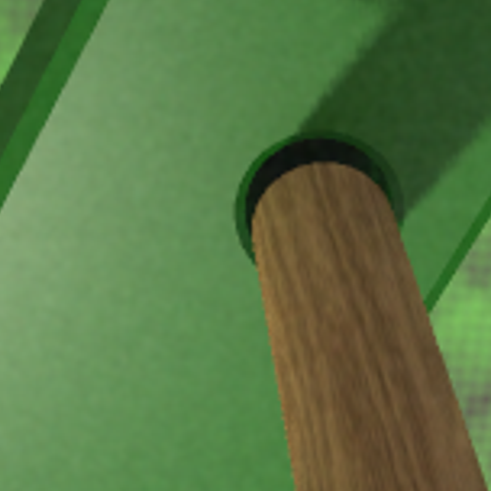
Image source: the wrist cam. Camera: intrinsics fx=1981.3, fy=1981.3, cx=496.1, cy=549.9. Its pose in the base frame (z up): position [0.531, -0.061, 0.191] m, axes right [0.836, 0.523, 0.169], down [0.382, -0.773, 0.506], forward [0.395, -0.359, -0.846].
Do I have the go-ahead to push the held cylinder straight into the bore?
Yes. It's lined up and straight, so push it straight in.
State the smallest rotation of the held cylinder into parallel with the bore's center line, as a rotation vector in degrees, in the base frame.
[0, 0, 0]
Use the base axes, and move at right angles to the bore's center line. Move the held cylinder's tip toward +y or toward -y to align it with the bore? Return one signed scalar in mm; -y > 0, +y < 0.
-0.2
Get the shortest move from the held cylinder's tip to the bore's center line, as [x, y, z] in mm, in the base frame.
[0.0, 0.2, 0.0]
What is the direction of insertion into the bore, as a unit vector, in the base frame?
[0.00, 0.00, -1.00]
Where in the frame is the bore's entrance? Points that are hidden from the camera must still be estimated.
(320, 213)
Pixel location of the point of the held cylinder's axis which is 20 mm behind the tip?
(345, 314)
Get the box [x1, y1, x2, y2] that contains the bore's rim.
[245, 141, 393, 281]
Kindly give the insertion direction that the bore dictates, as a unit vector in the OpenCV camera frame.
[-0.17, -0.51, 0.85]
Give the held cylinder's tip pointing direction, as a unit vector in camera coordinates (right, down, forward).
[-0.17, -0.51, 0.85]
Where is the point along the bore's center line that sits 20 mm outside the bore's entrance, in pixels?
(340, 292)
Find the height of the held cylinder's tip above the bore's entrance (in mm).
4.5
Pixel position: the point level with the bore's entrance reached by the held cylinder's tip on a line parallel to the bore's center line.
(319, 214)
